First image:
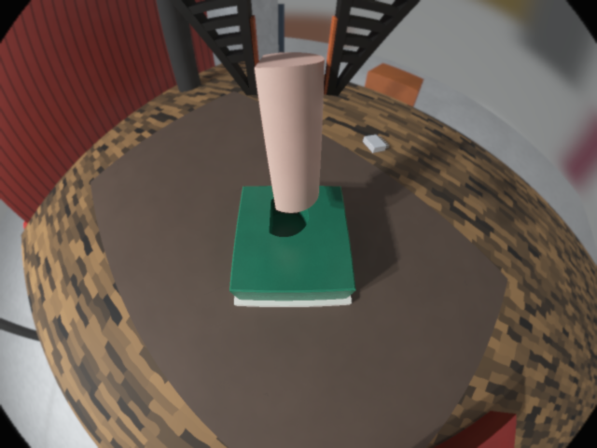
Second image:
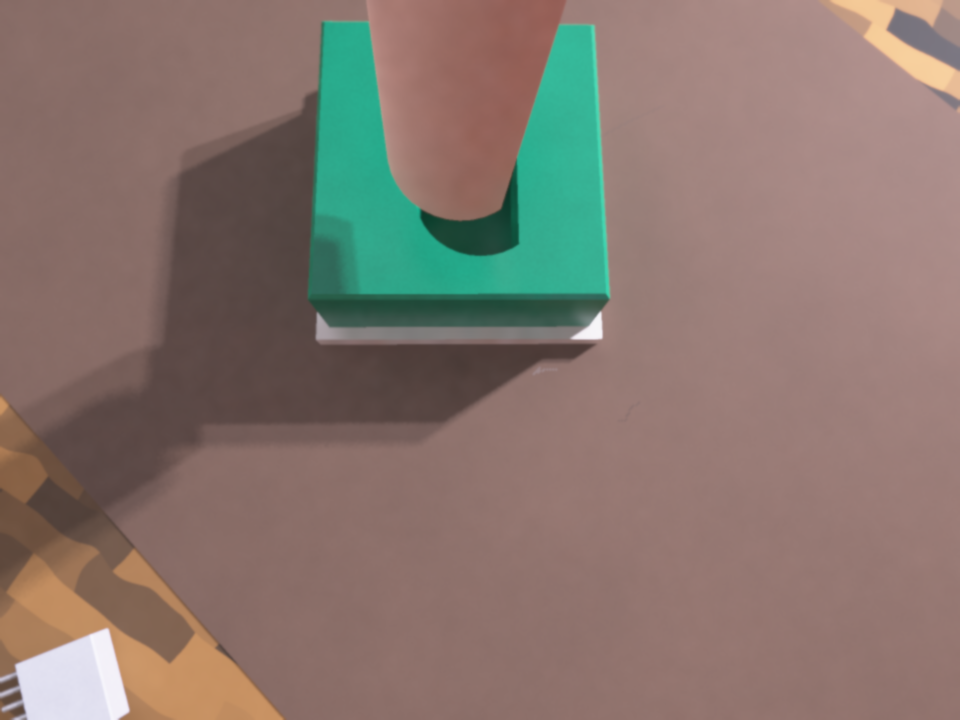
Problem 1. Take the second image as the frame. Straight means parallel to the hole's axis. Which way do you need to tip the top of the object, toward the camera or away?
away

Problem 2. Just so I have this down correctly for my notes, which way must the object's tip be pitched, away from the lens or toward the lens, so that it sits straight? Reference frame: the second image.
Toward

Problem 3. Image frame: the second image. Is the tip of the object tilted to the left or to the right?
The tip is tilted to the left.

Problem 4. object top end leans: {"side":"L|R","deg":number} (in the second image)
{"side":"R","deg":3}

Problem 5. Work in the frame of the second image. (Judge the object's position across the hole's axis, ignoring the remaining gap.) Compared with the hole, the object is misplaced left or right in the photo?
Left

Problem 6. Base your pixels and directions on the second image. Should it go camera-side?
No.

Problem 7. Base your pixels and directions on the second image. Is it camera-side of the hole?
Yes.
